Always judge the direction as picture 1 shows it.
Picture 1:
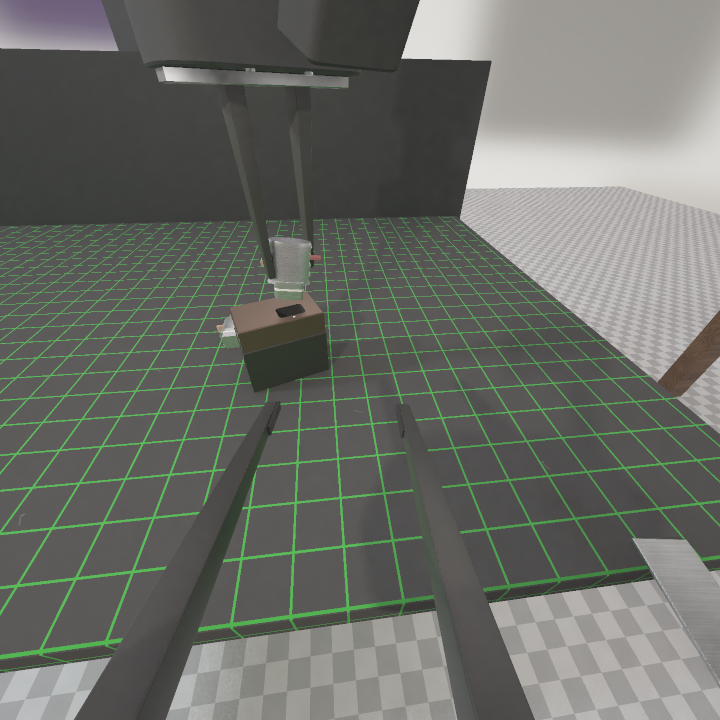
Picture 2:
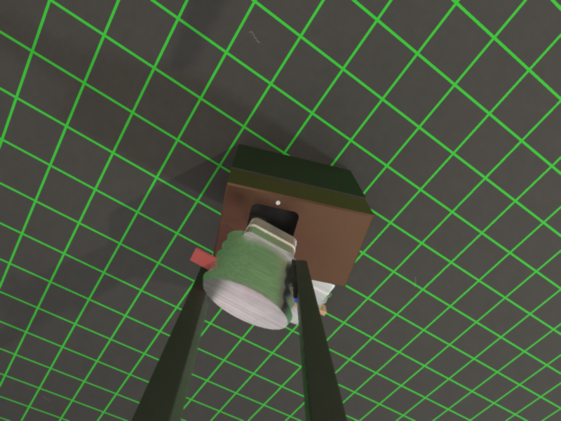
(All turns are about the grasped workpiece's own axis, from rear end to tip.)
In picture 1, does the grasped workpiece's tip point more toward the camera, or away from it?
Away

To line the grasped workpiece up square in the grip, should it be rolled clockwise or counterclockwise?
Counterclockwise

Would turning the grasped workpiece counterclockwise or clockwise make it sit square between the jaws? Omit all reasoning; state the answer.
Counterclockwise
